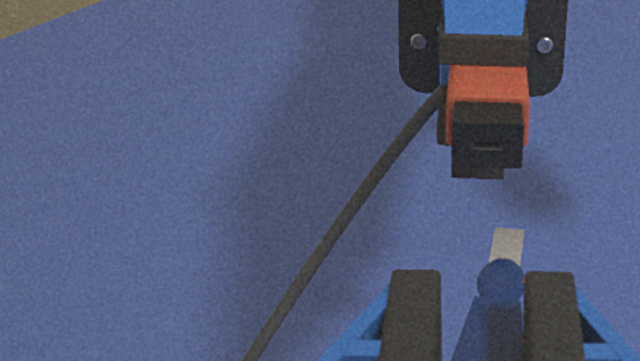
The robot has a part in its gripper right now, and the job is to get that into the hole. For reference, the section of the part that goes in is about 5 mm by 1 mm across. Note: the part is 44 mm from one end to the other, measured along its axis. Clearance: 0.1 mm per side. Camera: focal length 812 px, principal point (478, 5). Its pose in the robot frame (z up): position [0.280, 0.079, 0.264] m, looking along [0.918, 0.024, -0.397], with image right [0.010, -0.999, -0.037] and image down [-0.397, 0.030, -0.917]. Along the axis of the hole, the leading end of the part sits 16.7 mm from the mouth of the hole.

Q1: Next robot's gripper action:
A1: Tilt the part's tail end 7.5 degrees right and 2.5 degrees towards the camera, pivoting on its tip. Shift the part 3.7 mm left and 6.8 mm towards the camera. Then guide it straight in.

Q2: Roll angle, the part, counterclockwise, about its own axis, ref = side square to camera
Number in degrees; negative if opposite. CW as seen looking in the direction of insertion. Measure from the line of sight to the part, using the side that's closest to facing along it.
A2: 6.4

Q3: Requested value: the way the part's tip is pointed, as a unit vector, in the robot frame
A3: [0.99, -0.13, -0.01]

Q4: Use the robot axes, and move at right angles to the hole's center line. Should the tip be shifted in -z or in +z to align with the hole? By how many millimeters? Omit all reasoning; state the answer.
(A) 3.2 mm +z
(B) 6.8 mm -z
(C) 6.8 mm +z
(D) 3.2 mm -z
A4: C

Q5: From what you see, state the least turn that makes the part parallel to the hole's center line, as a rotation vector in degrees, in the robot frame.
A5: [0, 2, 7]

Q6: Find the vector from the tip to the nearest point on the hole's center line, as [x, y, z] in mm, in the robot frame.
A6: [0.3, 3.7, 6.8]

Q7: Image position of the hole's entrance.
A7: (487, 145)

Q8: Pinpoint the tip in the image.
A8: (509, 230)

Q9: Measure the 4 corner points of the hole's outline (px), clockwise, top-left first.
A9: (473, 142), (501, 143), (501, 149), (473, 148)

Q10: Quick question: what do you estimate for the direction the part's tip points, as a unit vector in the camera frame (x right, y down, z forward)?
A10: [0.14, -0.39, 0.91]

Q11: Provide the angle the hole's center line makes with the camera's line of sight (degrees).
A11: 30.5 degrees

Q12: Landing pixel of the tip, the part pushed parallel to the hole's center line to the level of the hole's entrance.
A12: (507, 176)
